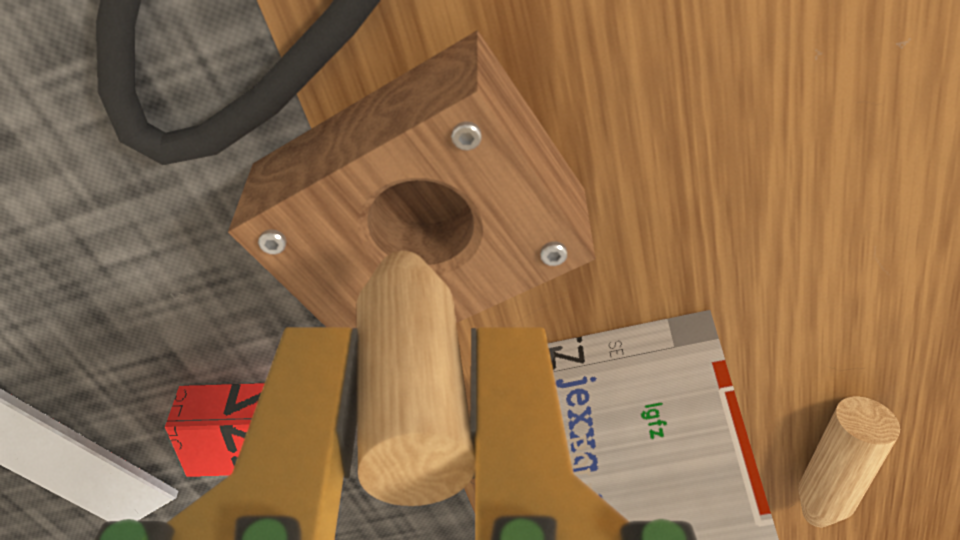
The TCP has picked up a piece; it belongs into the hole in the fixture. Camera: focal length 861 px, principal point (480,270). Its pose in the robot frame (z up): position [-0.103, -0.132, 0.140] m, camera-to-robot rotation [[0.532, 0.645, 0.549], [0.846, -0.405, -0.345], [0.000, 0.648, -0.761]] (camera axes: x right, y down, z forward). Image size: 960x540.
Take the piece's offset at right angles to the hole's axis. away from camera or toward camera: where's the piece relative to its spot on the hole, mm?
toward camera, 2.5 mm

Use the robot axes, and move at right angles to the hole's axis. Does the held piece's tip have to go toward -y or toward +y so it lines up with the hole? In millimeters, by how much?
+y, 0.2 mm

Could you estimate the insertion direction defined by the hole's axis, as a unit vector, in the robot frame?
[0.00, 0.00, -1.00]

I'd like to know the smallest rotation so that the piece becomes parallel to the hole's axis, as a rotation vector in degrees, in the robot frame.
[6, -3, 0]

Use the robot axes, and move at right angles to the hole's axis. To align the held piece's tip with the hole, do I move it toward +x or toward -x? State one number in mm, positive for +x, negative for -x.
3.4

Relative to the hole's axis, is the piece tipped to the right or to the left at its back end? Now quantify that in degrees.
Right, 6.6 deg

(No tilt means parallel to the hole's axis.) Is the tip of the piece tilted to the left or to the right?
The tip is tilted to the left.

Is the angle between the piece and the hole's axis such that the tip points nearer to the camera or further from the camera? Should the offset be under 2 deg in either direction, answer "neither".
neither

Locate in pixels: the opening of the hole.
(420,229)

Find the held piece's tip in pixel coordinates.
(402,269)

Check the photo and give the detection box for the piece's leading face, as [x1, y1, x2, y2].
[379, 251, 425, 286]

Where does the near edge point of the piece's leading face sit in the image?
(403,251)

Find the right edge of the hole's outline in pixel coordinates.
(473,235)

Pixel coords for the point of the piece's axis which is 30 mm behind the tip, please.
(413,413)

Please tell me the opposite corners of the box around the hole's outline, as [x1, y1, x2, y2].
[366, 185, 473, 270]

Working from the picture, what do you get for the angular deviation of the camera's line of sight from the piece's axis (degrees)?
39.7 deg

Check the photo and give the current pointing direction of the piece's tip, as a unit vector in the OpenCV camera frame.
[-0.12, -0.64, 0.76]

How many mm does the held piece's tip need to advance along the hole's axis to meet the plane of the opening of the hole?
13.8 mm

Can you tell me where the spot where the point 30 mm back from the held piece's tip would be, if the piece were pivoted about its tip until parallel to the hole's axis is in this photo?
(386,416)

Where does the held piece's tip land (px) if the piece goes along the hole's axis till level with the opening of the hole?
(407,216)
